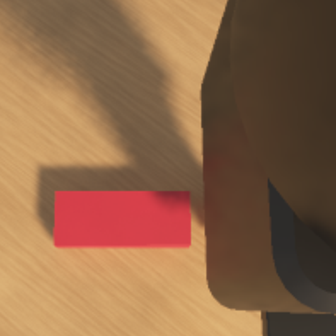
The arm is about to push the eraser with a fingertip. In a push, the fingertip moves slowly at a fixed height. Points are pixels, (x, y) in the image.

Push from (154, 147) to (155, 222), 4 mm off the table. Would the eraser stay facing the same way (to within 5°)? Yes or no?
No
